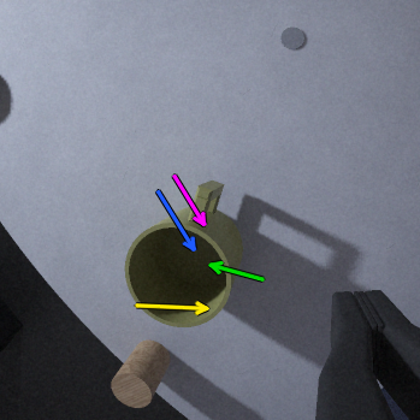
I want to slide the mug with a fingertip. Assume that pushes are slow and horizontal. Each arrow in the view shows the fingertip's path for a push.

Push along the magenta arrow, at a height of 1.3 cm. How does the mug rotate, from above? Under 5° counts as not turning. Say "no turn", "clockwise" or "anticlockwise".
clockwise
